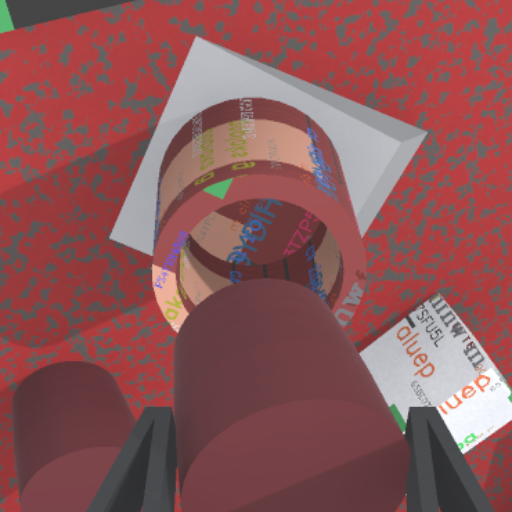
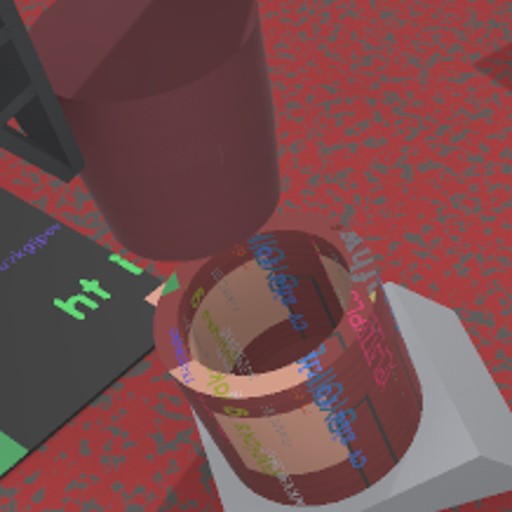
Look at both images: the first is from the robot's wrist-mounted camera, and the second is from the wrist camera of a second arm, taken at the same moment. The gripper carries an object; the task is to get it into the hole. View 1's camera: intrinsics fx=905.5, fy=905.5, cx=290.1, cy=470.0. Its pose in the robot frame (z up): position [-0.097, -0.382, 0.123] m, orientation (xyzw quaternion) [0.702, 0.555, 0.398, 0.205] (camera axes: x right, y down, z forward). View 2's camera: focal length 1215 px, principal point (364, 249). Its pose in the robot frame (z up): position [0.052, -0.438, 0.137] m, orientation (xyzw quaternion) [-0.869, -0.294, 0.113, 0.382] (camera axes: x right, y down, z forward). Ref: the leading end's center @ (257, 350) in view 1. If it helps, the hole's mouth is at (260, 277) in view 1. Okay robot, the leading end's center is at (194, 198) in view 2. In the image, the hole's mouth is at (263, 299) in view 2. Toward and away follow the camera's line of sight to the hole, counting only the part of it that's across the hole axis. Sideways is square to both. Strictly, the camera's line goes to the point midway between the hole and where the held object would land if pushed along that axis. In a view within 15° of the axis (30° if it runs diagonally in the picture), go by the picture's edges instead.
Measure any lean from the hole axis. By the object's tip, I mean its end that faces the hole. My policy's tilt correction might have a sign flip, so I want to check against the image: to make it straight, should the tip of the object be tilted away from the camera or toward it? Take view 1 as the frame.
The tip should be tilted away from the camera.
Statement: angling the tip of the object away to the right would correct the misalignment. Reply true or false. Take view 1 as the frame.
true
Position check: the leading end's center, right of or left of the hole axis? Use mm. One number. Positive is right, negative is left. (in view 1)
-1
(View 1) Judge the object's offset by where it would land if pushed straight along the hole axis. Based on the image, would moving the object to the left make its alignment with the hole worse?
Yes
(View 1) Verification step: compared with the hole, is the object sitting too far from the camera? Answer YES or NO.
NO
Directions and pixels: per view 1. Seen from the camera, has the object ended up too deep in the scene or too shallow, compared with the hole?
Too shallow
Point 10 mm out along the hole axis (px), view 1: (264, 318)
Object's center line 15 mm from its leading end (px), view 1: (282, 435)
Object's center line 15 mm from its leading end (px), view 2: (161, 92)
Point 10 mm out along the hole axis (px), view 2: (236, 247)
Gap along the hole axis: 19 mm
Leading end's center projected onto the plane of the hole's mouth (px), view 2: (248, 302)
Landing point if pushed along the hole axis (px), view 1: (250, 268)
